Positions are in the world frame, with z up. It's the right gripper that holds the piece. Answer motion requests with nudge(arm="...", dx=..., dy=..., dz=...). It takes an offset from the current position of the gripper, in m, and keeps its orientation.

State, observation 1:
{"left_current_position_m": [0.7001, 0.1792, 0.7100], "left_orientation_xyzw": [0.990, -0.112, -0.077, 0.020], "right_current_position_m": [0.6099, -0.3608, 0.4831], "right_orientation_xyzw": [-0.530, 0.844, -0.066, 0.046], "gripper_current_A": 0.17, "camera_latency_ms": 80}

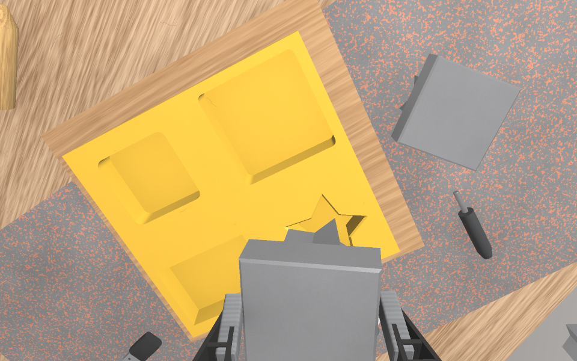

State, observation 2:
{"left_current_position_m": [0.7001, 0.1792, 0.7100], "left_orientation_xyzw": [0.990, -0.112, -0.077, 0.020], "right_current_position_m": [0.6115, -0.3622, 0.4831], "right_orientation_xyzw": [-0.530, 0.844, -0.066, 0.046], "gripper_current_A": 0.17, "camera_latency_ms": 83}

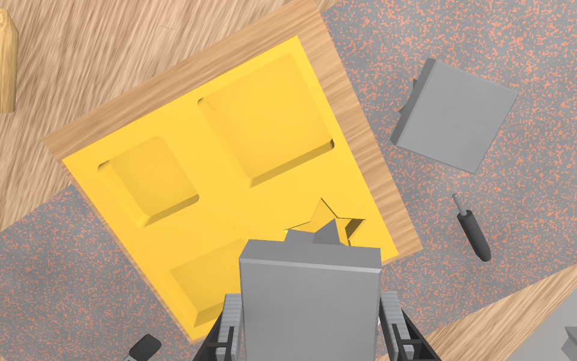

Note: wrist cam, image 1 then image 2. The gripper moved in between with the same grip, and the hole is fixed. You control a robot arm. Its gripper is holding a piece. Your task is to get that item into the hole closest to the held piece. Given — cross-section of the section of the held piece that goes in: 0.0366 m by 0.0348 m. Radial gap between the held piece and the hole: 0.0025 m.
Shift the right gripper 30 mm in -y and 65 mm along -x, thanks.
nudge(arm="right", dx=-0.0650, dy=-0.0300, dz=0.0000)

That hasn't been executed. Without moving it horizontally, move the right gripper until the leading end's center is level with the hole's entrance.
nudge(arm="right", dx=0.0000, dy=0.0000, dz=-0.0463)

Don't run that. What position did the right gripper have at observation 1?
[0.6099, -0.3608, 0.4831]

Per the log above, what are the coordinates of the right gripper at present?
[0.6115, -0.3622, 0.4831]
